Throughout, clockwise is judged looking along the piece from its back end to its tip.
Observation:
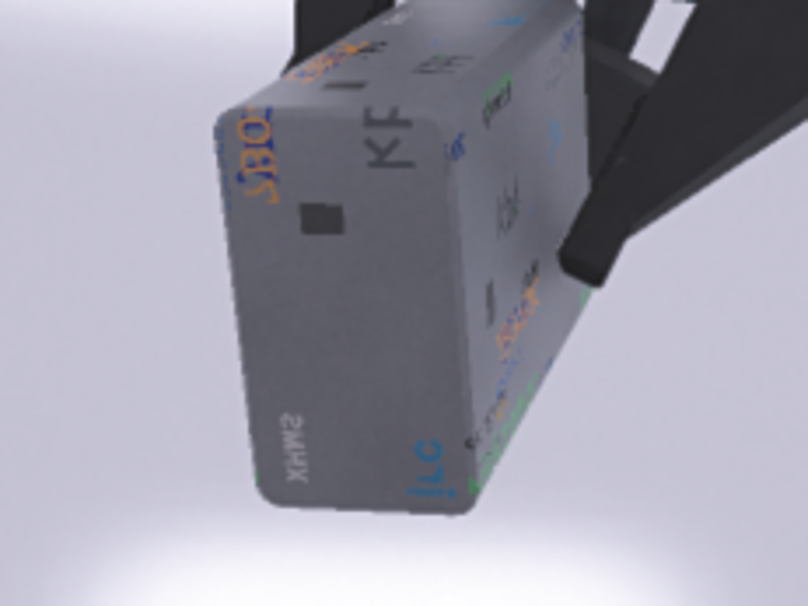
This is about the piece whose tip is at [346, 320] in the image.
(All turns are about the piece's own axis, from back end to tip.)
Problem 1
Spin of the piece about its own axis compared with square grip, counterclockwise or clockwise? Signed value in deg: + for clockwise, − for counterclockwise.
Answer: 27
